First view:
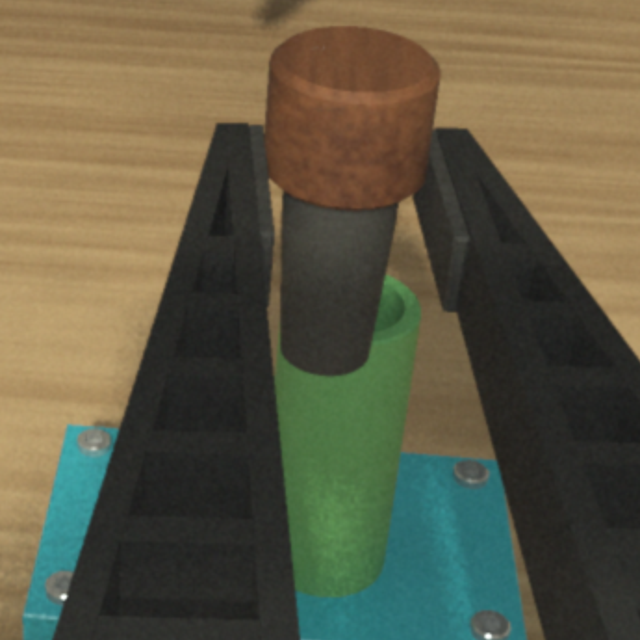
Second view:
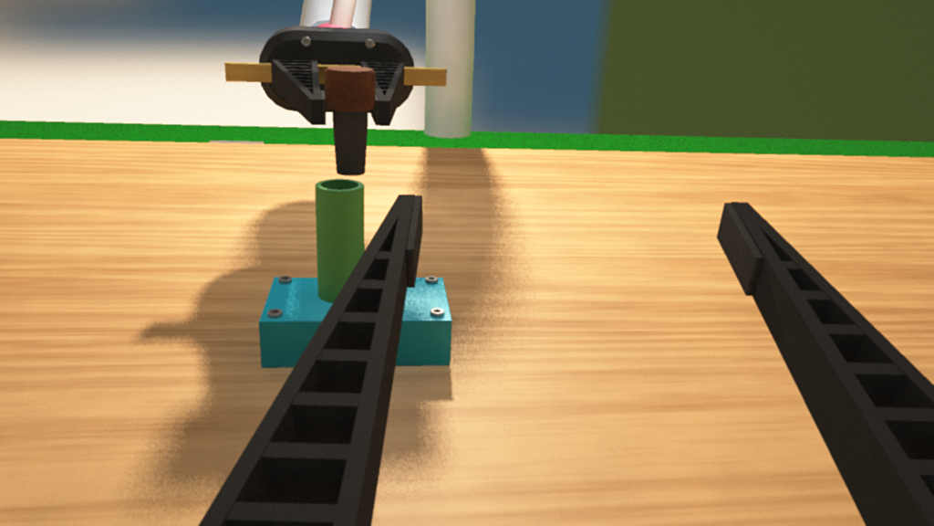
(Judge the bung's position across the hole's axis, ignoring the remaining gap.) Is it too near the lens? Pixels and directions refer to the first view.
Yes
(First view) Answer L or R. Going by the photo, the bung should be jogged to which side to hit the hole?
R
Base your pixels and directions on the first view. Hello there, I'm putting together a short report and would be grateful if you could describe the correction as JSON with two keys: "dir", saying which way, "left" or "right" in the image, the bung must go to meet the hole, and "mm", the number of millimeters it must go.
{"dir": "right", "mm": 2.9}
